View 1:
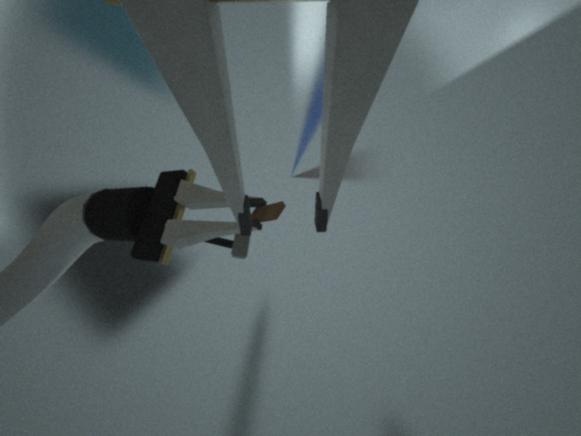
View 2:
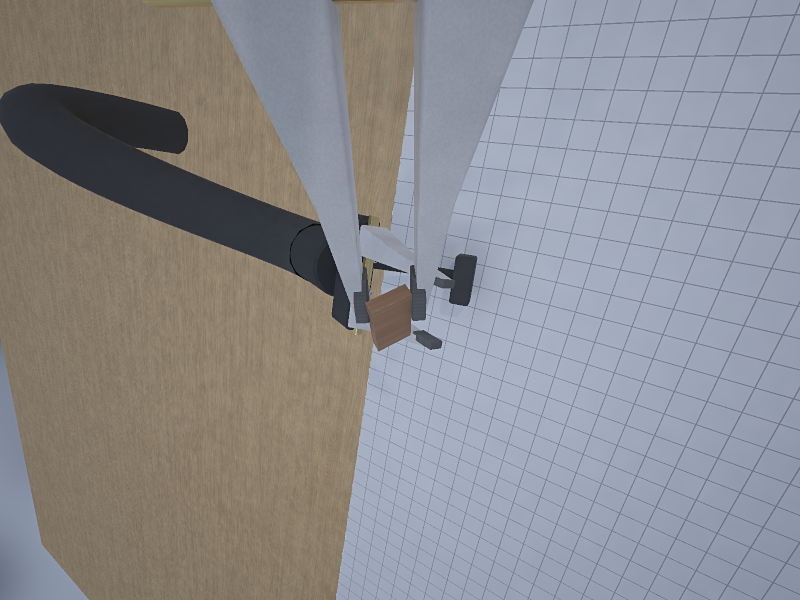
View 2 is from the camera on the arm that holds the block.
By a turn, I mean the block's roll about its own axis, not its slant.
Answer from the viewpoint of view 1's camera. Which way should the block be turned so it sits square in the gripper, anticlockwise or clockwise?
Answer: anticlockwise
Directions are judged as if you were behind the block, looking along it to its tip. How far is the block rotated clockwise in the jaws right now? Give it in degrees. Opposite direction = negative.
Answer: -26
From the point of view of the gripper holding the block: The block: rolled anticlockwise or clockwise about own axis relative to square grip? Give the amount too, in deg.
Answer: 26° anticlockwise
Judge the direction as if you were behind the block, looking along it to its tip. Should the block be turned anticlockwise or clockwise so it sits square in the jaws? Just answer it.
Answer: clockwise
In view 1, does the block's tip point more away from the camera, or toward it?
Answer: toward
